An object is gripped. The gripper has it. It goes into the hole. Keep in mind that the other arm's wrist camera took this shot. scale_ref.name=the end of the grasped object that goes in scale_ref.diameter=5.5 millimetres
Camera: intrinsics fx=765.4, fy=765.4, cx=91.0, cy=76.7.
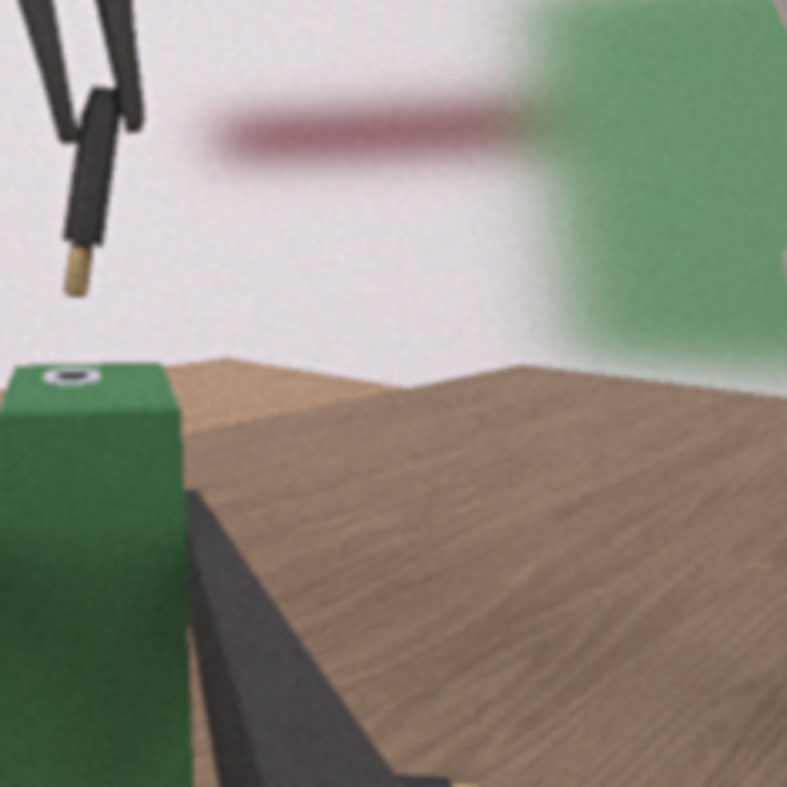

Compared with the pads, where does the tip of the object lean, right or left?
left
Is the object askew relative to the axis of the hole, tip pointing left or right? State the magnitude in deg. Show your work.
Tip at (74, 296)
30 mm back along its center line: (95, 154)
If it were straight, that would be at (72, 152)
The difference has a component of 22.8 px right
At about 4.67 px/mm, that's 22.8 / 4.67 = 4.9 mm
Its back end leans asin(4.9 / 30) = 9° that way, so its tip points left
Answer: 9° left
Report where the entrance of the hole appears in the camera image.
(72, 375)
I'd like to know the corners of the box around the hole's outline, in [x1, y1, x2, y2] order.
[54, 371, 89, 380]
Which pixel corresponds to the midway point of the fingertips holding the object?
(103, 137)
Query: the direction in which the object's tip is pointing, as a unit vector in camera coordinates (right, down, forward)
[-0.14, 0.98, -0.14]
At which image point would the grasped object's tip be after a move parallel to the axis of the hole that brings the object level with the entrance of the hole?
(75, 344)
